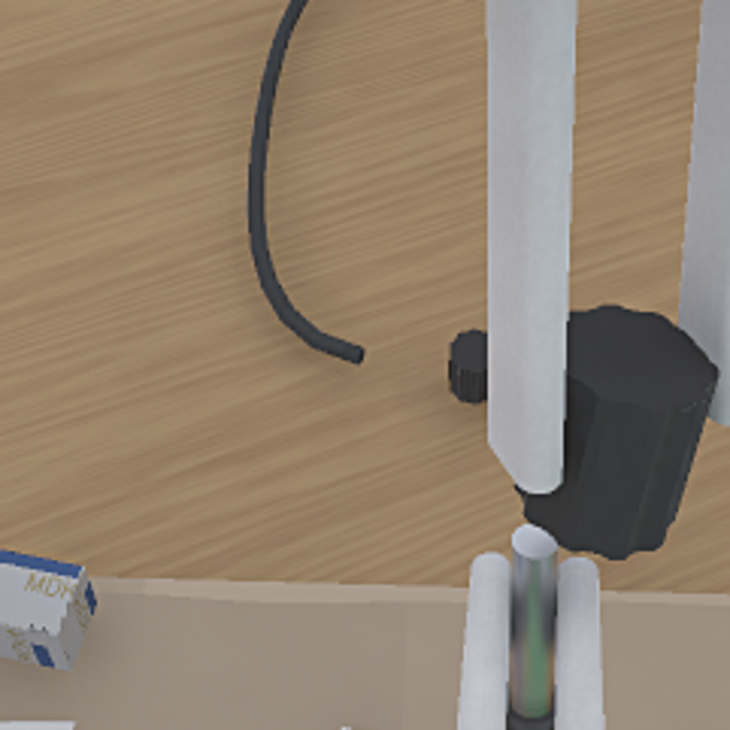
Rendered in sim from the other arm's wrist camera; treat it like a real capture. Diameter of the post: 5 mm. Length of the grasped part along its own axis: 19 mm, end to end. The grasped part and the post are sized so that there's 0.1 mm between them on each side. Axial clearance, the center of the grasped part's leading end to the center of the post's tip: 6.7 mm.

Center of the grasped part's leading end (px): (594, 500)
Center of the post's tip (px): (535, 540)
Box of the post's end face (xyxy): [511, 523, 559, 558]
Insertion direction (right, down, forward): [0.01, 0.87, 0.49]
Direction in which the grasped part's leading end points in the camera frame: [-0.16, 0.88, 0.45]
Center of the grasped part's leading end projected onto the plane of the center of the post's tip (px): (591, 547)
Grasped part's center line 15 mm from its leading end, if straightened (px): (600, 386)

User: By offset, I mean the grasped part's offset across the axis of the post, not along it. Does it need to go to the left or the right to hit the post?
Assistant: left

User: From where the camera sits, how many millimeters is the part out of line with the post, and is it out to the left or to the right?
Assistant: 5.9 mm, to the right

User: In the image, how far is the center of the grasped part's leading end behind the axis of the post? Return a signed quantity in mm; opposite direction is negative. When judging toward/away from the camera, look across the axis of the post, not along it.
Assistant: -0.5

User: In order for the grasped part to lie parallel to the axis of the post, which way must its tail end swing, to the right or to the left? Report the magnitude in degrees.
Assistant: Left, 9.6°

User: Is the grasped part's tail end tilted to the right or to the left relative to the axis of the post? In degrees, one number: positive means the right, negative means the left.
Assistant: 9.6

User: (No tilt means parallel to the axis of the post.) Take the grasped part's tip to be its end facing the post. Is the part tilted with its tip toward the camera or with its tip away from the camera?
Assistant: It's tilted 3.0° with its tip toward the camera.

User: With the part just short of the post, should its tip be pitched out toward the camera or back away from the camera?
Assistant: Back away from the camera
